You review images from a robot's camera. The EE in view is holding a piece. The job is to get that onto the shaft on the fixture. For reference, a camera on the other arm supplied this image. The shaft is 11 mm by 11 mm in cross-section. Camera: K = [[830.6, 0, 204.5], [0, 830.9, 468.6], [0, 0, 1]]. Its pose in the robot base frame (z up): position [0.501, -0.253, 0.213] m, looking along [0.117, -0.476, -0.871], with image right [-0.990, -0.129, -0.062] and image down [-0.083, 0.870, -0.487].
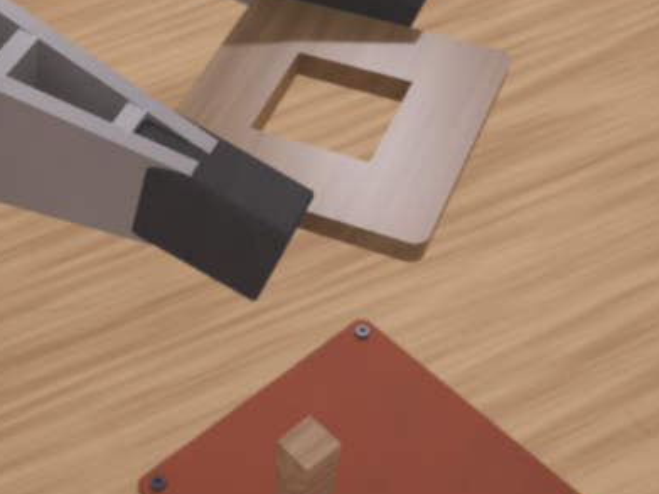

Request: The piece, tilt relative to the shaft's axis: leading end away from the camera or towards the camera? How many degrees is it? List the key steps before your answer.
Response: If it were straight, the piece would be seen about 51° from end-on
It's seen about 50° from end-on
Its tail end leans 51 - 50 = 1° towards the camera, so its leading end points away from the camera
So: away, 1 deg

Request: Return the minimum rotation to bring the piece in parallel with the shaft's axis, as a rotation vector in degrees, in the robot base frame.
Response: [1, 1, 0]

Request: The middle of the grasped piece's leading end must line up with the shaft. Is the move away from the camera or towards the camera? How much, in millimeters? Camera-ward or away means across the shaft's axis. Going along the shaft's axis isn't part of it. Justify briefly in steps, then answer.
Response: Leading end at [330, 126], shaft at [308, 442]
Gap along the axis ≈ 87.2 mm
Pushed straight on, it lands at [305, 426]
Its miss has a component of 15.9 px away from the camera
Scale that way ≈ 3.48 px/mm
Offset = 15.9 / 3.48 = 4.6 mm
So: towards, 4.6 mm

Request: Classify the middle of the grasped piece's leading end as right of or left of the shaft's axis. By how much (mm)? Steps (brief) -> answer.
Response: Leading end at [330, 126], shaft at [308, 442]
Gap along the axis ≈ 87.2 mm
Pushed straight on, it lands at [305, 426]
Its miss has a component of 4.4 px left
Scale that way ≈ 4.11 px/mm
Offset = 4.4 / 4.11 = 1.1 mm
So: left, 1.1 mm

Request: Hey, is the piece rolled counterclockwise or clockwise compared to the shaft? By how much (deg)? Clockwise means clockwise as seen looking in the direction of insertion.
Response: counterclockwise, 25 deg

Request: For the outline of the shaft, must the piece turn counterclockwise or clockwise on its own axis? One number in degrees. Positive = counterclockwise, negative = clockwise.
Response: -25

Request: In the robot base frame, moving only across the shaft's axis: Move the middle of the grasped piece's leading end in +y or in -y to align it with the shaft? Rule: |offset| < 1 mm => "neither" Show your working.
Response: Move right ≈ 1.1 mm, along [-1.00, 0.00, 0.00]
Move away from the camera ≈ -4.6 mm, along [0.00, -1.00, 0.00]
y: 1.1 × 0.0 + -4.6 × -1.0 = 4.6 mm
So: +y

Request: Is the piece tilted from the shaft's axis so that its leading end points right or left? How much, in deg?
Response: left, 1 deg

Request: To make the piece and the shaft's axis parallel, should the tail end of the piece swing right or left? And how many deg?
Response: left, 1 deg

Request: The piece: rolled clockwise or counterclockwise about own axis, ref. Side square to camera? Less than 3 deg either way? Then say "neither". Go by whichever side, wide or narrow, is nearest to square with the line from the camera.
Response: clockwise

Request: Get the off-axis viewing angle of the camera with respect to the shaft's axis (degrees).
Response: 31 deg

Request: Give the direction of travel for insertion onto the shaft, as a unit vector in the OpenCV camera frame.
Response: [0.06, 0.49, 0.87]

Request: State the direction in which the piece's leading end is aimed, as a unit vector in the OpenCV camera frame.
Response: [0.05, 0.47, 0.88]

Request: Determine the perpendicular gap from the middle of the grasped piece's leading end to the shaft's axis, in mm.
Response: 4.7 mm
